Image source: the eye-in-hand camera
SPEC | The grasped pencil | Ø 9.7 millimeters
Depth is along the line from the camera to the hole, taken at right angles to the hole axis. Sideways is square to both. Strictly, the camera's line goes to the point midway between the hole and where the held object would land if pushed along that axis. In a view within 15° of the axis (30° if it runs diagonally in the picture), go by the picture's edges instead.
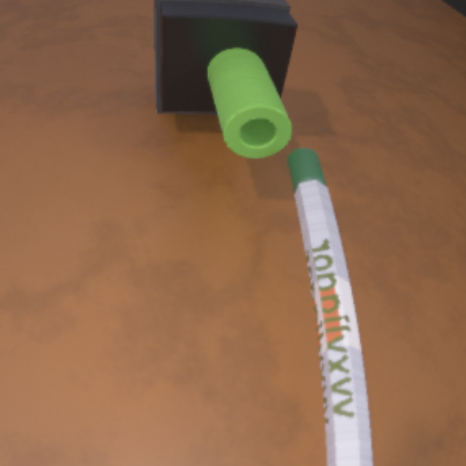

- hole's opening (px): (258,133)
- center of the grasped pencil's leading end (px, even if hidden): (302,157)
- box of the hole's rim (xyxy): [240, 119, 276, 147]
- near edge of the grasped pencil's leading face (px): (299,148)
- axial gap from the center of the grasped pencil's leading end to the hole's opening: 2.3 mm
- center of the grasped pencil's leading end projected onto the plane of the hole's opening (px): (300,152)
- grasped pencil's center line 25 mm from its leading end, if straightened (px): (323,217)
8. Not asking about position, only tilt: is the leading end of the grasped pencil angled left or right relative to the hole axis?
right
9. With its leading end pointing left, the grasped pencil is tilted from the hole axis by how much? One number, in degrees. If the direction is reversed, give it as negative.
-4
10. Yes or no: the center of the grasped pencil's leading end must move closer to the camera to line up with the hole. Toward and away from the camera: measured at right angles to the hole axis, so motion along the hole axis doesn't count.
yes
